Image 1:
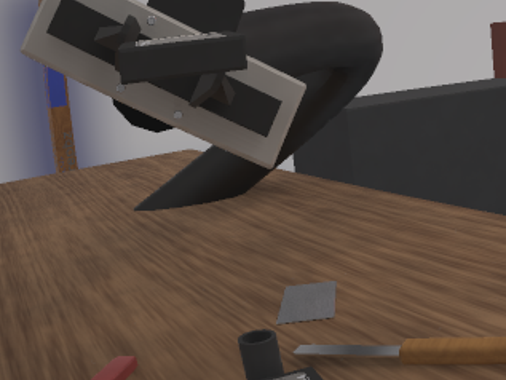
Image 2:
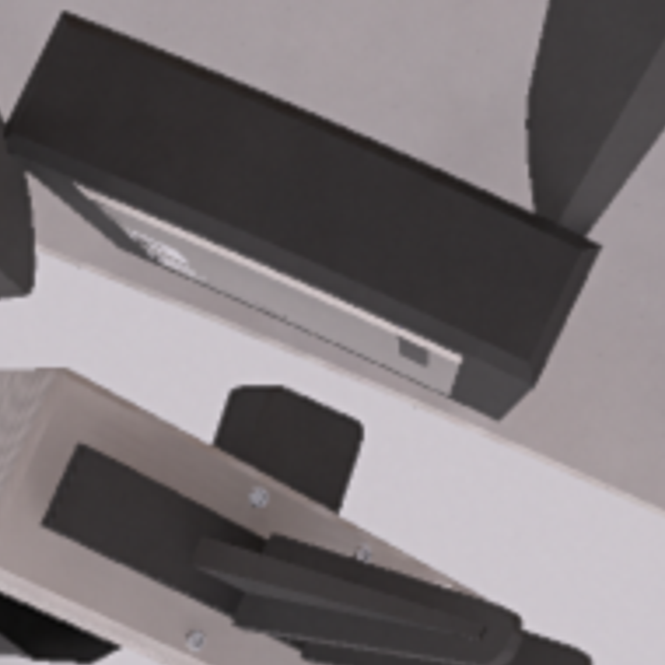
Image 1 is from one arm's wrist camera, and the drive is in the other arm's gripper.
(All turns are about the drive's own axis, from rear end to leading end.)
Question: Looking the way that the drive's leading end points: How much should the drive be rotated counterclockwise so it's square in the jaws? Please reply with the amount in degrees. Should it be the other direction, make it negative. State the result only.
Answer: 31
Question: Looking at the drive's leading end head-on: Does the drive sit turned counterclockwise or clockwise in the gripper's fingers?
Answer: counterclockwise
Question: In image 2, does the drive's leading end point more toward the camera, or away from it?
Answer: away
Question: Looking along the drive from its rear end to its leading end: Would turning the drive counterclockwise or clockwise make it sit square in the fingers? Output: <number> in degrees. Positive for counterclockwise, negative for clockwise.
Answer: 31
